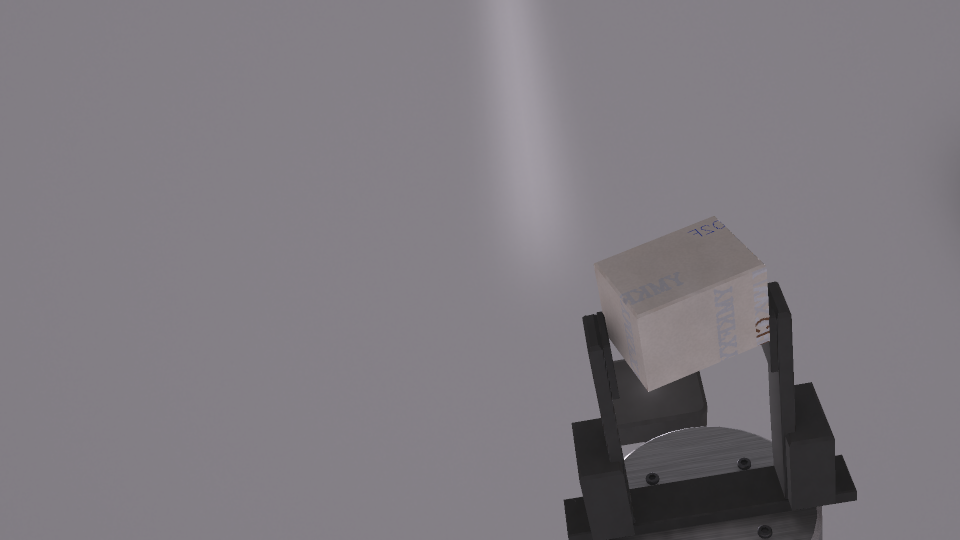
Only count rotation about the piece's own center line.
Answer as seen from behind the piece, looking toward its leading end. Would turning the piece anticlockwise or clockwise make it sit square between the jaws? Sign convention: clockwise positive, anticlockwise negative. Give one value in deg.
-18
